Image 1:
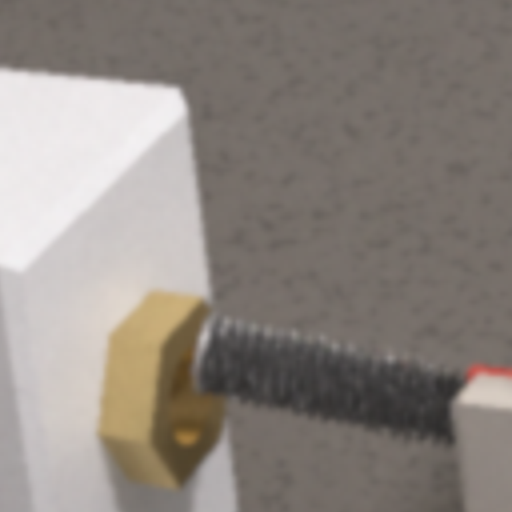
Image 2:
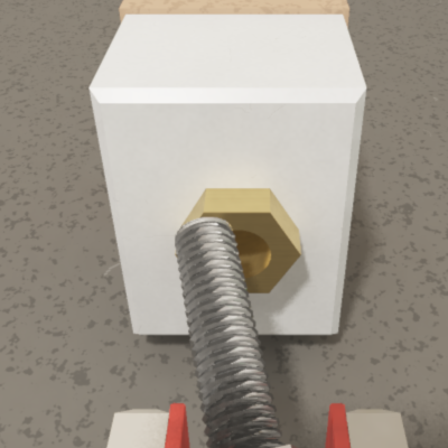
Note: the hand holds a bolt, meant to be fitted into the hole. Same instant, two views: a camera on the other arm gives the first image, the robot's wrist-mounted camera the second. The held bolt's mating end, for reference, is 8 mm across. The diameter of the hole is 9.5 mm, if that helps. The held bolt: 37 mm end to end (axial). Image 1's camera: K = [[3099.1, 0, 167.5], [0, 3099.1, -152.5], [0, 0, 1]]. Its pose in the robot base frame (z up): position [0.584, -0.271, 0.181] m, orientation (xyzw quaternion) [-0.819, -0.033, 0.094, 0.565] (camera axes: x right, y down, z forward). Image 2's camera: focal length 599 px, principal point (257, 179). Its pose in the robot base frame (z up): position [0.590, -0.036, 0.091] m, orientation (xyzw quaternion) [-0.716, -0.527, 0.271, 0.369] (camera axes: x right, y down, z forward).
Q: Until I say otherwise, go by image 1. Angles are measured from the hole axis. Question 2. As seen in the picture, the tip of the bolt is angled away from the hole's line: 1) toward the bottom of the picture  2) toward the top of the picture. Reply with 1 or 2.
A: 2
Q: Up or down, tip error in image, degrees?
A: Up 4°
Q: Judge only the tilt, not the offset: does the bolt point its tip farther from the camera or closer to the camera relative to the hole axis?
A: Closer
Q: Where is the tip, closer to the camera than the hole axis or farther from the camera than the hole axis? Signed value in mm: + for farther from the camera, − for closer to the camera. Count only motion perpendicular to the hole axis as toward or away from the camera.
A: -7.7
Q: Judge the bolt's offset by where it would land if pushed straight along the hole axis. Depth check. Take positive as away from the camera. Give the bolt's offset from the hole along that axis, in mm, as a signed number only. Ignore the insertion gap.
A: -7.7
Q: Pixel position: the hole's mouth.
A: (192, 393)
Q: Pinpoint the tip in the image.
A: (202, 352)
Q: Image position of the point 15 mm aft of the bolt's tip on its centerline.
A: (361, 387)
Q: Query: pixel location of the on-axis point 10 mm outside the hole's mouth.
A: (288, 407)
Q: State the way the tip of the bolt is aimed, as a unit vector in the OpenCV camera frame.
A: [-0.97, -0.19, 0.18]
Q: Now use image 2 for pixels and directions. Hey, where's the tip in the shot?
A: (203, 234)
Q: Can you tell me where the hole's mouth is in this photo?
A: (237, 255)
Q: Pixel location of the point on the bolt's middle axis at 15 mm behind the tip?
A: (224, 337)
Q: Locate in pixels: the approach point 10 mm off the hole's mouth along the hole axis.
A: (235, 307)
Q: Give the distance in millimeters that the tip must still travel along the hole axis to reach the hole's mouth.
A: 4.1 mm
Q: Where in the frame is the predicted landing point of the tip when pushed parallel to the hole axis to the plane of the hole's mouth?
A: (205, 215)
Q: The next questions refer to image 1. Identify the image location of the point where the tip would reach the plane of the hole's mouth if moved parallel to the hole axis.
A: (163, 346)
